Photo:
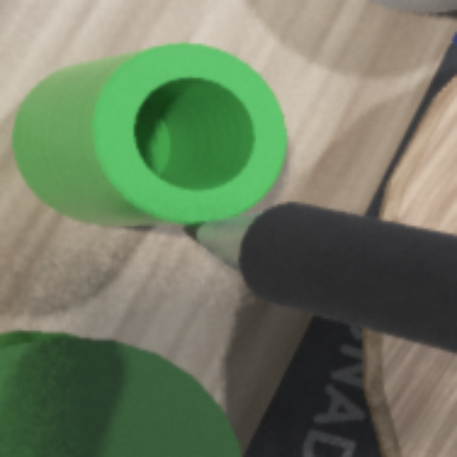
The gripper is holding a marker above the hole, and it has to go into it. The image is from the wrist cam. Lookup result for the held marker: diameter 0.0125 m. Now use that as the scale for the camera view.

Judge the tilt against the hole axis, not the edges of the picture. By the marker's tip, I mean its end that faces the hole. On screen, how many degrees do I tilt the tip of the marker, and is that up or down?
8.4°, down
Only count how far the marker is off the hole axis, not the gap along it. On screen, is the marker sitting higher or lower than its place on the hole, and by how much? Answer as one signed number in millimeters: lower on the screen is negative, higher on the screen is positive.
-12.2 mm
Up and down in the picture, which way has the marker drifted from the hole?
Down
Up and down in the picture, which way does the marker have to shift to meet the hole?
Up
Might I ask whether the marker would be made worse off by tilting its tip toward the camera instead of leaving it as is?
Yes
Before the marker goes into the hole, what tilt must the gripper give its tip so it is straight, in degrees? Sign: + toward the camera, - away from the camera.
-6.5°
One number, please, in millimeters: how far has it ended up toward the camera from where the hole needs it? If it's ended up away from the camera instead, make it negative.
+2.7 mm
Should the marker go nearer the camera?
No
